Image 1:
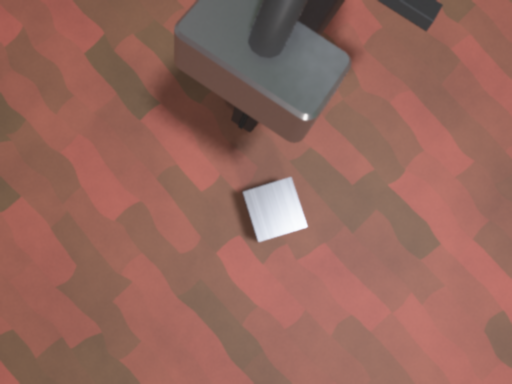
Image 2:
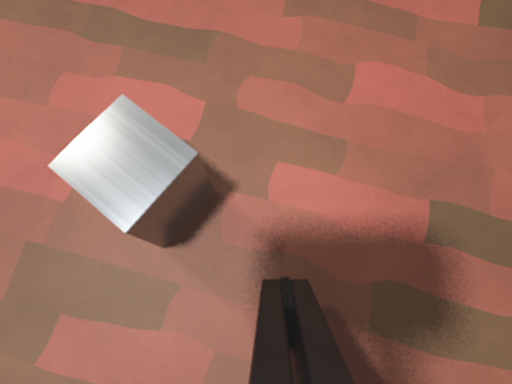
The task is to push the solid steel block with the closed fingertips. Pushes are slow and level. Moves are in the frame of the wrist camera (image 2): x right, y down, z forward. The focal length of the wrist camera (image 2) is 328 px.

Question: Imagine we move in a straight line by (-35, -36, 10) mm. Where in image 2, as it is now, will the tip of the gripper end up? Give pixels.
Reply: (184, 188)

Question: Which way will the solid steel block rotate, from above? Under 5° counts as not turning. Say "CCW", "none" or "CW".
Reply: CCW
